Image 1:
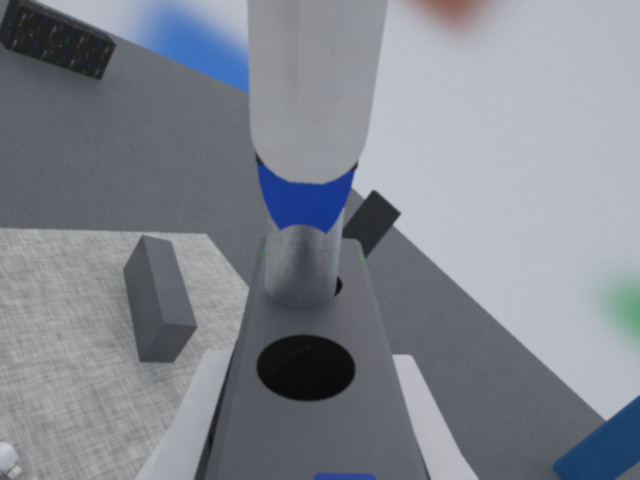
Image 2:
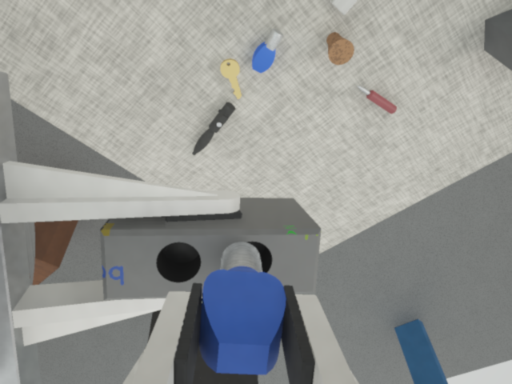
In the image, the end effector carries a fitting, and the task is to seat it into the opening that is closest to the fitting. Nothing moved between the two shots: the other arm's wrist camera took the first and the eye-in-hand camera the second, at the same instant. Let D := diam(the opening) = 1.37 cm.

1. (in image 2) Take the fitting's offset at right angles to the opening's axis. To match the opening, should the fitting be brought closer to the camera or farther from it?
Farther
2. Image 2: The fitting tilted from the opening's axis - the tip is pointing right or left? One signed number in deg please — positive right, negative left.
5
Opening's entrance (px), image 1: (306, 282)
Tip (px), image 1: (300, 289)
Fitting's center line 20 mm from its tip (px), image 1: (307, 184)
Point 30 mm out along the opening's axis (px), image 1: (315, 118)
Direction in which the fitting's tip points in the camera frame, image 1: [-0.08, 0.88, 0.46]
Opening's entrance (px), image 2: (251, 261)
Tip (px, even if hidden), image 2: (240, 259)
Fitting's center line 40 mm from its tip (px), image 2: (242, 346)
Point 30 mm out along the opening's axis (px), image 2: (267, 316)
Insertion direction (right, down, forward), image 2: [-0.14, -0.23, 0.96]
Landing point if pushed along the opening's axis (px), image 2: (240, 258)
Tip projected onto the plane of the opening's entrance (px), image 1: (300, 292)
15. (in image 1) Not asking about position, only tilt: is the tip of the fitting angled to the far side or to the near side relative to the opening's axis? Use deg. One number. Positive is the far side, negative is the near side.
5
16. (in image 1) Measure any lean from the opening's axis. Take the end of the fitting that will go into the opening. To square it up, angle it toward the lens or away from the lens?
Toward the lens
